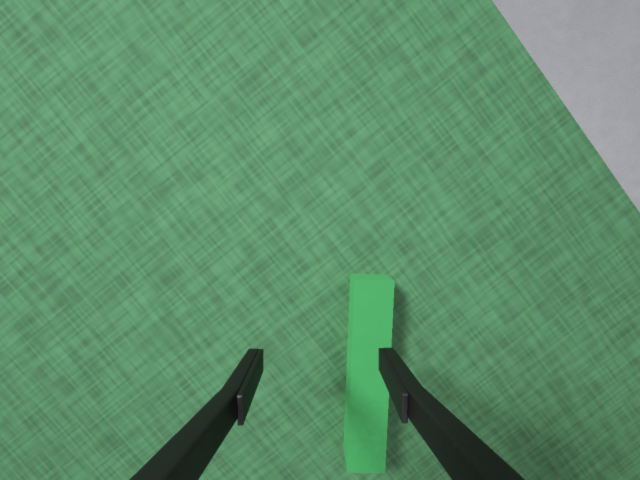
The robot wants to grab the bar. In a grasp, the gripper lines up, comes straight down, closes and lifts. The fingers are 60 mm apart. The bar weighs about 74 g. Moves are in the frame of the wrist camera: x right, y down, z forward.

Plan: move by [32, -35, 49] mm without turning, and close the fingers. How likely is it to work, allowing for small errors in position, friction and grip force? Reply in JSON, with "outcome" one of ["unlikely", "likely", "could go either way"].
{"outcome": "likely"}

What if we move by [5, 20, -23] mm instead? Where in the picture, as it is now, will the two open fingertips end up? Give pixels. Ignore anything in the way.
[263, 433] and [404, 431]

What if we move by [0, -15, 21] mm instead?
[271, 317] and [369, 317]

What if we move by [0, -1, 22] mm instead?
[272, 339] and [369, 338]
